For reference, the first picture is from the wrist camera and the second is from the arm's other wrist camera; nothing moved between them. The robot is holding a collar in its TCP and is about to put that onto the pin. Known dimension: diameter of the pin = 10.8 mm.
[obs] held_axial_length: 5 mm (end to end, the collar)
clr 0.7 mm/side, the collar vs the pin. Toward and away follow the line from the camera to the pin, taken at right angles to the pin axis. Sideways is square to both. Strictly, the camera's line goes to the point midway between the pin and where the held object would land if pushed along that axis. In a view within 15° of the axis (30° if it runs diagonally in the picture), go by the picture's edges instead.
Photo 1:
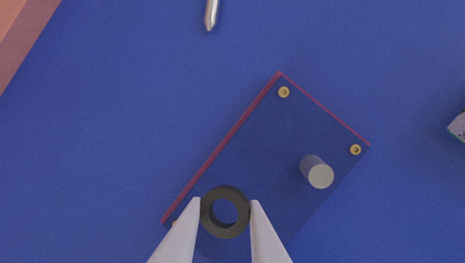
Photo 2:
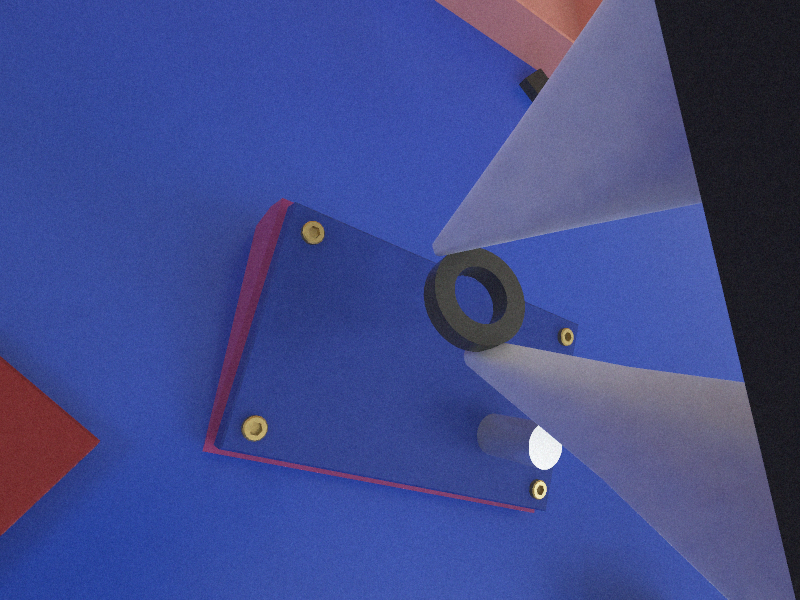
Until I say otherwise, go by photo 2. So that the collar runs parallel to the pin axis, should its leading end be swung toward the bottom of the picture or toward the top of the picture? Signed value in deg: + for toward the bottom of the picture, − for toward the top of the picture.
-15
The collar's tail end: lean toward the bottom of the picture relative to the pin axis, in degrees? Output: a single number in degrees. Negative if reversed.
-15
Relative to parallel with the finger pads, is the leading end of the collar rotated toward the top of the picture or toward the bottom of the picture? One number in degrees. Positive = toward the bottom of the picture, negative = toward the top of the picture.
16
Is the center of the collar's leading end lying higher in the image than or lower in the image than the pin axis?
Higher
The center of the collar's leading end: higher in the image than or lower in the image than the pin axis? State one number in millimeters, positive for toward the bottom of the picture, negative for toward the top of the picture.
-29.5
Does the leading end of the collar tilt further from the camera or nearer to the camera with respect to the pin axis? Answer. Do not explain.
Further
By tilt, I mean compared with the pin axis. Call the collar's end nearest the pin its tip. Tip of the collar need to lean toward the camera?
Yes
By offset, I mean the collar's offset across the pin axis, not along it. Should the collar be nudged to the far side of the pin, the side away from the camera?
Yes
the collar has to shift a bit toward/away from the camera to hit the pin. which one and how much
away, 29.4 mm
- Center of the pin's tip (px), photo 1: (321, 176)
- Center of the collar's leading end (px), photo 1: (226, 209)
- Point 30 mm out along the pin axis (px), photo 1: (345, 201)
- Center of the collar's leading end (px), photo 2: (468, 303)
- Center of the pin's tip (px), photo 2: (545, 445)
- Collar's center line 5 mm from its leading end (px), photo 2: (481, 294)
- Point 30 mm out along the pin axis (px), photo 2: (664, 472)
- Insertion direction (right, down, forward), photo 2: [-0.50, 0.07, 0.86]
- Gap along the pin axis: 5.3 mm
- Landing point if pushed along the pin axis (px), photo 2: (453, 304)
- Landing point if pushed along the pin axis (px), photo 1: (226, 204)
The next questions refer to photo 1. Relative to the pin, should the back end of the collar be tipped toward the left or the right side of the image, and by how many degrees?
Toward the right side, 14 degrees
